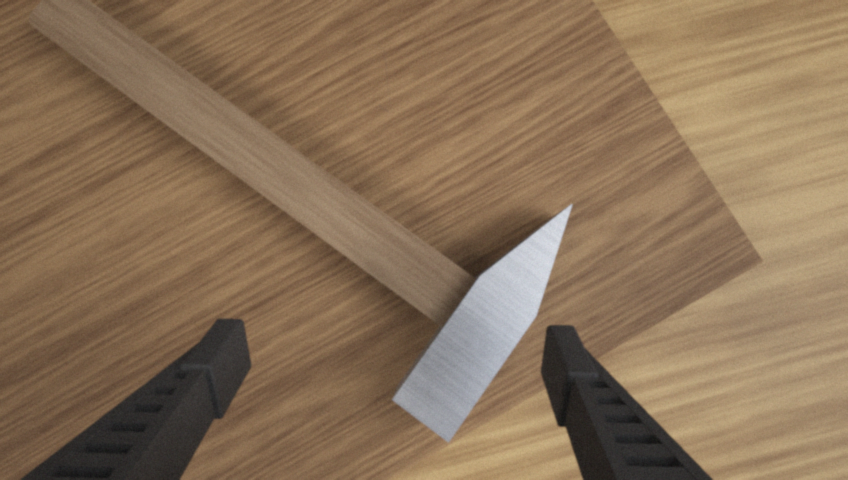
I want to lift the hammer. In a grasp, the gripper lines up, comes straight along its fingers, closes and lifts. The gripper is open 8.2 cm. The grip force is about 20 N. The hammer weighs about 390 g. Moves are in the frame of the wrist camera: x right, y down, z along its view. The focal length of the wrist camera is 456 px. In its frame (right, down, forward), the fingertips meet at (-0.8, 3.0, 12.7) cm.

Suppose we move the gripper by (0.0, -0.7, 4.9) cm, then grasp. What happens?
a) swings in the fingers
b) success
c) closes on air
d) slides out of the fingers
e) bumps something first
e

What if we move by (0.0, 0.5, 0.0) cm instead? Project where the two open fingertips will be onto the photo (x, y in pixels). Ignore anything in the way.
(248, 361) and (543, 368)
